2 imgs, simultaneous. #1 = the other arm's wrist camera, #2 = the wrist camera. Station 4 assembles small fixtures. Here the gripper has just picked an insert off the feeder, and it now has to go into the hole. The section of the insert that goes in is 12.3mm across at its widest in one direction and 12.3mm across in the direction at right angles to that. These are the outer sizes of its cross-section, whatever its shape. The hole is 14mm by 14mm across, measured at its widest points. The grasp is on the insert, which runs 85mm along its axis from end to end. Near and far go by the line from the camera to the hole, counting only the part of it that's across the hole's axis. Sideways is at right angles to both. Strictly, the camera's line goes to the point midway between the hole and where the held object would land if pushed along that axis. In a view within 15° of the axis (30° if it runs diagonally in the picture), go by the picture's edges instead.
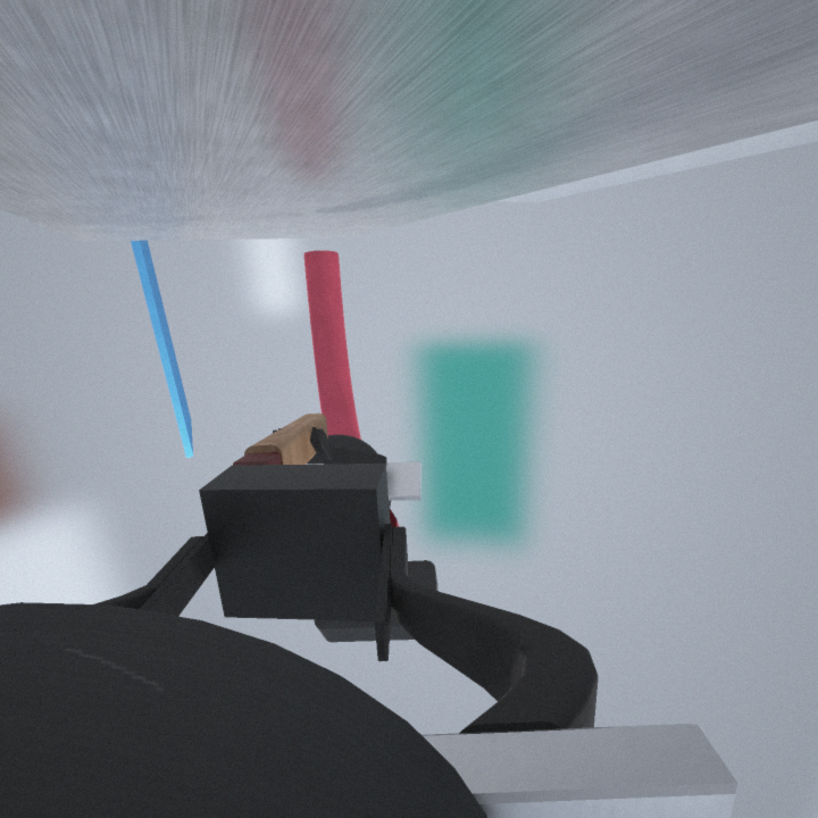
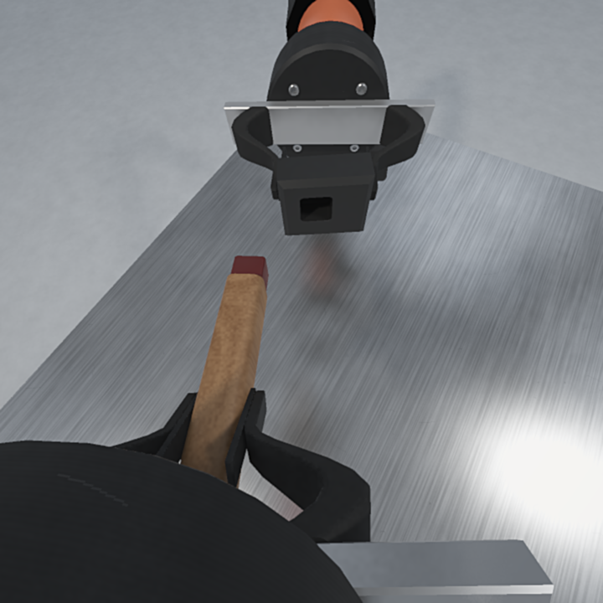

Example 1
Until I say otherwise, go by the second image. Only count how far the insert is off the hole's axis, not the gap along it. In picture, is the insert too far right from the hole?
No
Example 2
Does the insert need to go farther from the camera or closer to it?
Closer to the camera, by 3.8 mm.
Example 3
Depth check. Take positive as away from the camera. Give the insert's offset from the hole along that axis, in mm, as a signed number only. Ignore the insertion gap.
+3.8
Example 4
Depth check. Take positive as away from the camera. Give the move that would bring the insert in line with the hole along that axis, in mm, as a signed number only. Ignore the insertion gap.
-3.8
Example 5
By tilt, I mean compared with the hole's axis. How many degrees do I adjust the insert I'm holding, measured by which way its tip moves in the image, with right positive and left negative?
-5.4°
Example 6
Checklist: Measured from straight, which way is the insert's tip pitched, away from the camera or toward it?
The tip is pitched 6.0° away from the camera.
